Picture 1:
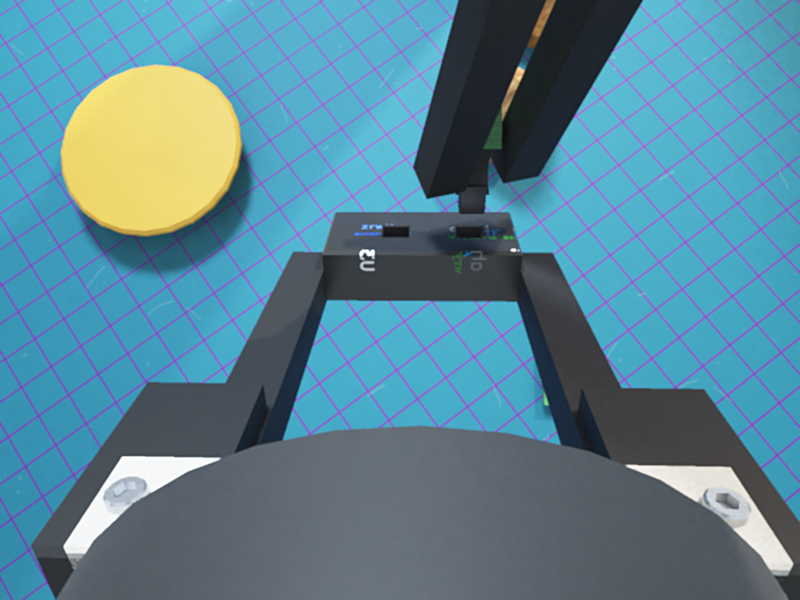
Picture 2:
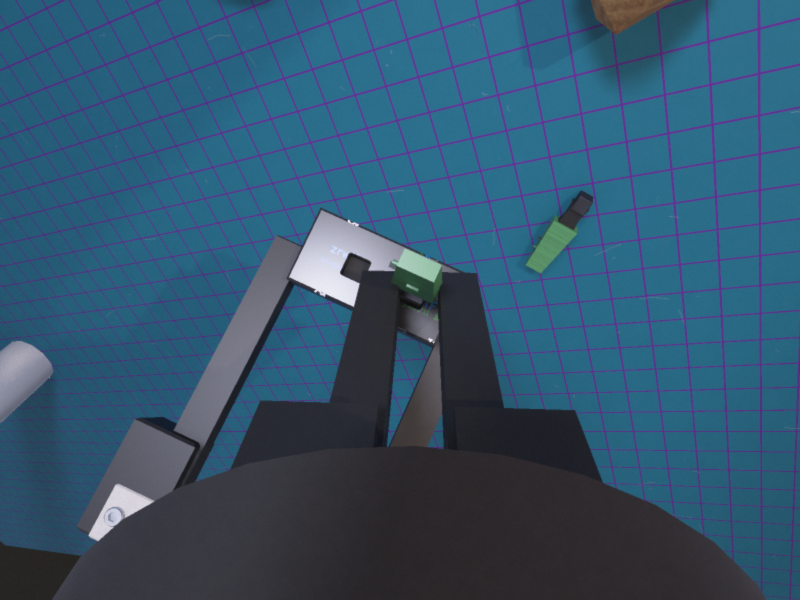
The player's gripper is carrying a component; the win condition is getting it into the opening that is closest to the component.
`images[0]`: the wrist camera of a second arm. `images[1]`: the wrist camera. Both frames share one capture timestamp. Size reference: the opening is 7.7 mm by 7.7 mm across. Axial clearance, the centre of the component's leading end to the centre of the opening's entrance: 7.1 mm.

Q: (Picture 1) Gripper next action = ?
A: It's lined up and straight, so guide it straight in.
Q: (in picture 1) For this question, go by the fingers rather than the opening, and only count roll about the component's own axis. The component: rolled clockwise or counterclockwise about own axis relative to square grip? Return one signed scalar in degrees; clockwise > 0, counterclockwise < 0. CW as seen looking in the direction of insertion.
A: +23
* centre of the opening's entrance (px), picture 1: [469, 231]
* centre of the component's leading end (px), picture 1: [471, 208]
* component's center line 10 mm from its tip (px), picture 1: [472, 175]
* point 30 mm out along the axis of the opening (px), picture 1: [475, 128]
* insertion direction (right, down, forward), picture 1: [0.02, 0.83, 0.55]
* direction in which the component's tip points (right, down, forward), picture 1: [0.02, 0.83, 0.55]
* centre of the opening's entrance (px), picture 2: [413, 294]
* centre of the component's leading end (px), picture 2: [414, 291]
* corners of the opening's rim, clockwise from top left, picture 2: [408, 279], [429, 288], [419, 309], [398, 300]
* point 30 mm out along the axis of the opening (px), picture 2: [416, 282]
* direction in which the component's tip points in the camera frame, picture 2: [0.00, 0.11, 0.99]
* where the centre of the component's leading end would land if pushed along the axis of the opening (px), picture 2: [414, 294]
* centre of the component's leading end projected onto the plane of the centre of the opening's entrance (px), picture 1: [469, 231]
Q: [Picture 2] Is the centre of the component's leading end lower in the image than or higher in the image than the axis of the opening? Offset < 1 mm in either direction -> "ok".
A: ok
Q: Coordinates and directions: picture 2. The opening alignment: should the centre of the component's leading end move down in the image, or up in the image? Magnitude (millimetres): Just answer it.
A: 0 mm
